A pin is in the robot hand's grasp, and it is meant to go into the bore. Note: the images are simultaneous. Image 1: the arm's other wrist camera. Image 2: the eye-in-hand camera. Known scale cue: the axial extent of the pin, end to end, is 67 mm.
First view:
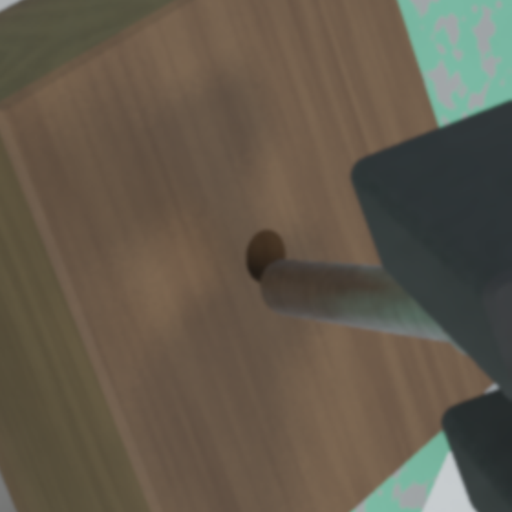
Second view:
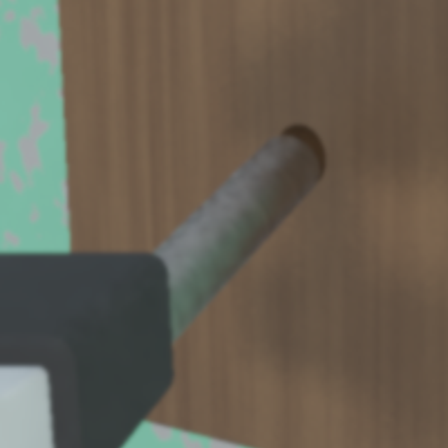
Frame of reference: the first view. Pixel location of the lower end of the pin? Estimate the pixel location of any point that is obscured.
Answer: (286, 287)
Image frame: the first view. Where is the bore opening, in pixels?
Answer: (265, 256)
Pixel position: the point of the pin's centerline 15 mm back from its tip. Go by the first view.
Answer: (350, 294)
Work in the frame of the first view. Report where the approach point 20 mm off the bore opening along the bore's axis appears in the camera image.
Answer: (403, 283)
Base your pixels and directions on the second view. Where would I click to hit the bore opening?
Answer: (300, 156)
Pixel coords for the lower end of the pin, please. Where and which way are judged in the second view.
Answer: (289, 165)
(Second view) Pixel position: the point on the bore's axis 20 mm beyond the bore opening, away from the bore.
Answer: (160, 184)
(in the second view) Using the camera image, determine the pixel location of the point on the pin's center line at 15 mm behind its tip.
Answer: (222, 235)
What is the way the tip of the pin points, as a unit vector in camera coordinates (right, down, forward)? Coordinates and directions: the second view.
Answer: [0.26, -0.47, 0.84]
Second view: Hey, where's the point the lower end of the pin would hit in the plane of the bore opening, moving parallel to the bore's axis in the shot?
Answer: (334, 156)
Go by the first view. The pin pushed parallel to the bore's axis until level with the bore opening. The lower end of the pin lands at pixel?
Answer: (242, 277)
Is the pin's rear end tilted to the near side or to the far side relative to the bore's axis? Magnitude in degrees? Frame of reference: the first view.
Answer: 22 degrees to the near side
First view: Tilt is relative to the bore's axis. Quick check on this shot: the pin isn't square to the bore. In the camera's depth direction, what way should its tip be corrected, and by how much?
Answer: Toward the camera, 22°
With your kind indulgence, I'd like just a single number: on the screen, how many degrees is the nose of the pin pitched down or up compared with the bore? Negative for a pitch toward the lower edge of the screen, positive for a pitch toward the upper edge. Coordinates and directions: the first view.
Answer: -3°
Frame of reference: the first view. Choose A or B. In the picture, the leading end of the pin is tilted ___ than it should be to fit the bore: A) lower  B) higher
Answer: A
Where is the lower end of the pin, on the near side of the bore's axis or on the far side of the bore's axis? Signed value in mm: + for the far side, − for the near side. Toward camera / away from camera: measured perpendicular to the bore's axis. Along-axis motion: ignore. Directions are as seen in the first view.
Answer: -3.2
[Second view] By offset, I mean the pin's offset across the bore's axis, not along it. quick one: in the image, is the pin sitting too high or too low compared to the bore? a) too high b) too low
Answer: b
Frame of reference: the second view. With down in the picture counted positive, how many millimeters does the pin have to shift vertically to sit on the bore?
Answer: -0.7 mm
